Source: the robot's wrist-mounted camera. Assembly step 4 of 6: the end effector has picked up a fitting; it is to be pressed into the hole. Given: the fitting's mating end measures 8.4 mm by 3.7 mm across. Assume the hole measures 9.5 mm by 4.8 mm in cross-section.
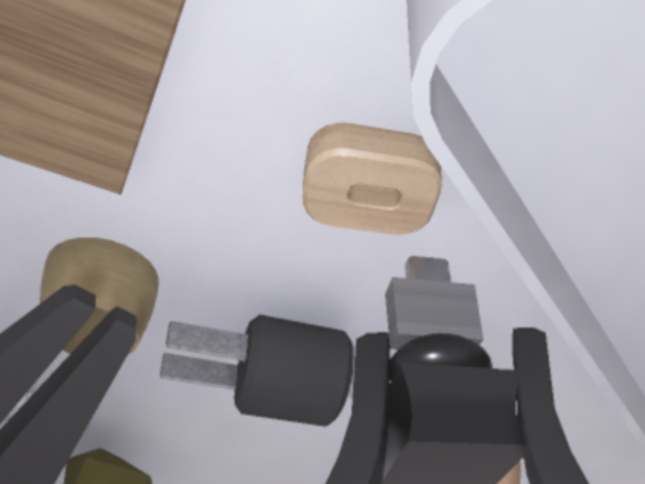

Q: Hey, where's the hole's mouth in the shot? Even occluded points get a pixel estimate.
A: (374, 197)
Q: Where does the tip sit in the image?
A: (426, 262)
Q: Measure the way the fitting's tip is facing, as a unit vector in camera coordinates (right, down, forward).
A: [-0.09, -0.89, 0.45]
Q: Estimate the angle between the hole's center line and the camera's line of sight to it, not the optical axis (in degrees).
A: 44°
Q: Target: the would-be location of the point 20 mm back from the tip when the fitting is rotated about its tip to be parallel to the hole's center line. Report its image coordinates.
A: (432, 348)
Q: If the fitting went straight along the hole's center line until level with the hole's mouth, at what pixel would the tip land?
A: (424, 237)
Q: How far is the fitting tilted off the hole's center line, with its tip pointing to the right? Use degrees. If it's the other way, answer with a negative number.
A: -3
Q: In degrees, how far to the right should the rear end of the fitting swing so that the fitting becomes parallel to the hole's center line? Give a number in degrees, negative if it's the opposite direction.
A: -3
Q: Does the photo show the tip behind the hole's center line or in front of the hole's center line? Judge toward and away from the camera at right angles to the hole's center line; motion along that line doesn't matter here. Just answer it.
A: behind
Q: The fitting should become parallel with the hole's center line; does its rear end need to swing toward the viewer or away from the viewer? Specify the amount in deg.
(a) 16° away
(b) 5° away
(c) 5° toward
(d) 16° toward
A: c
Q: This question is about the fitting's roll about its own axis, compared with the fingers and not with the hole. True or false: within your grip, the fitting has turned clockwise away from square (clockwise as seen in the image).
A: True
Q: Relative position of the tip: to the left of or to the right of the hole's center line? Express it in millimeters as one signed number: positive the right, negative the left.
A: 9.1
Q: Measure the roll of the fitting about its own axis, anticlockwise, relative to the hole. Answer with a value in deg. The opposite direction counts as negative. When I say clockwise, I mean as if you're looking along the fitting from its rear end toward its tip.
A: -2
